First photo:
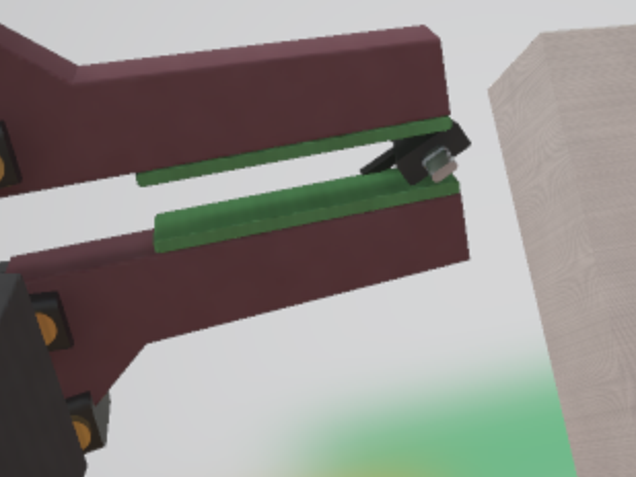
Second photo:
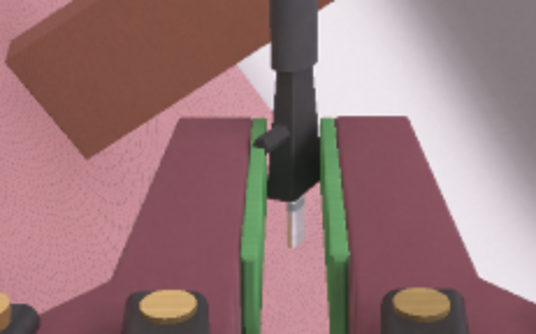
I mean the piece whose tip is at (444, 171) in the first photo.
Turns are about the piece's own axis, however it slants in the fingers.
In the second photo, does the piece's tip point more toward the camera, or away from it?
away
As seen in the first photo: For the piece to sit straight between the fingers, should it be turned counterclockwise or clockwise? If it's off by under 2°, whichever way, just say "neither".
clockwise
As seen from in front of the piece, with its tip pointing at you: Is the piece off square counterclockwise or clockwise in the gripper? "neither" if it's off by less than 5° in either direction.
counterclockwise
